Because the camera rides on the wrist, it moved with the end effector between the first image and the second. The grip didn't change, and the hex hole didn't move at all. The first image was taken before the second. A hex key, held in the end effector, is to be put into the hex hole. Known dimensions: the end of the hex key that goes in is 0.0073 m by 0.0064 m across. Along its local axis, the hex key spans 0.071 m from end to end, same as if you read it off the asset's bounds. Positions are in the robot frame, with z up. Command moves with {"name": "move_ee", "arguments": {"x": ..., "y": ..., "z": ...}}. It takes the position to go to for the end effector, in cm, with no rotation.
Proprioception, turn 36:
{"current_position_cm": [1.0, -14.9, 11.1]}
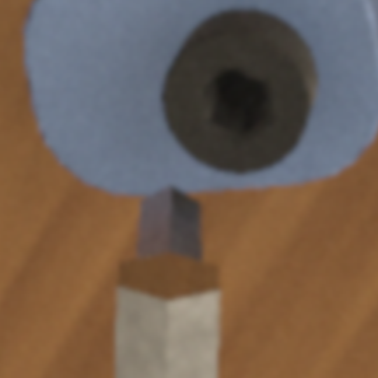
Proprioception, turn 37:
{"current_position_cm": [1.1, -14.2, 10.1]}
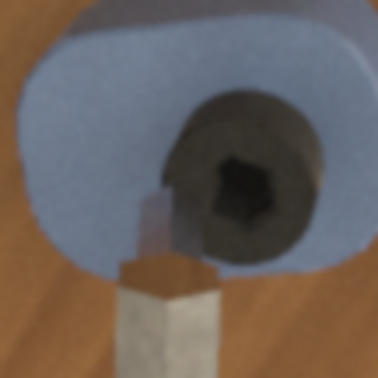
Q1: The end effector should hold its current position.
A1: {"name": "move_ee", "arguments": {"x": 1.1, "y": -14.2, "z": 10.1}}

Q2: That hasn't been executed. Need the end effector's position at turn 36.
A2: [1.0, -14.9, 11.1]

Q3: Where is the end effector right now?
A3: [1.1, -14.2, 10.1]
